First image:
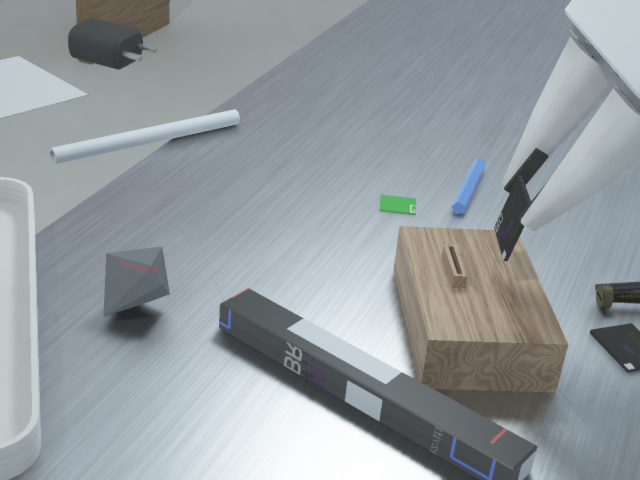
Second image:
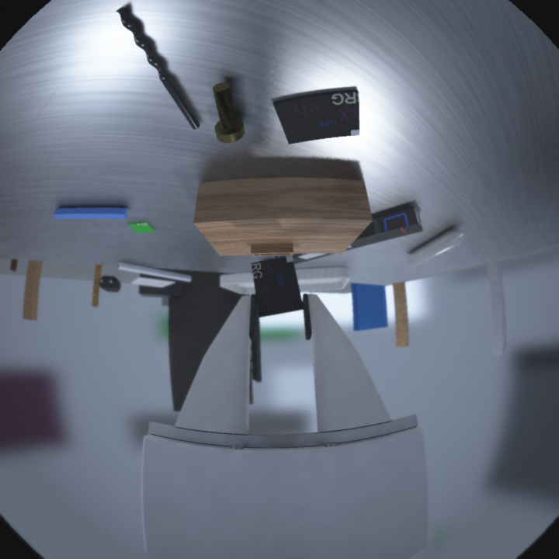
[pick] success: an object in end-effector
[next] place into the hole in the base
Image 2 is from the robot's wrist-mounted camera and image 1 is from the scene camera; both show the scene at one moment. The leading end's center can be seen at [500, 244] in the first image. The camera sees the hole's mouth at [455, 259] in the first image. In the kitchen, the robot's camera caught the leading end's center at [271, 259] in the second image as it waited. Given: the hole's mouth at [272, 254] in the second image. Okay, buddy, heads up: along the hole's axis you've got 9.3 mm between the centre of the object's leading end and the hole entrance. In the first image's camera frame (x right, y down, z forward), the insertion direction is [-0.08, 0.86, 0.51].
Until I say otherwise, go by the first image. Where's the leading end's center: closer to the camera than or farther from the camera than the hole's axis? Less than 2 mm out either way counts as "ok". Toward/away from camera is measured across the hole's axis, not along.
farther

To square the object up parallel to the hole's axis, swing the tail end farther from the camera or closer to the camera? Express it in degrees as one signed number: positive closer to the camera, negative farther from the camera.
-6

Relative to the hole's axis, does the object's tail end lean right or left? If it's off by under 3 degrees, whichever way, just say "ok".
right

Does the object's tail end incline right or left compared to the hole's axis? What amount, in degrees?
right, 11 degrees
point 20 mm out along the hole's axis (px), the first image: [461, 223]
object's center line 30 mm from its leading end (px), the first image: [524, 194]
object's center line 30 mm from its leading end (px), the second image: [280, 309]
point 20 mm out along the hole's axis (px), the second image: [272, 283]
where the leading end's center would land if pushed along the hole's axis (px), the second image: [271, 244]
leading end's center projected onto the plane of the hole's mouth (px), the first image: [496, 261]
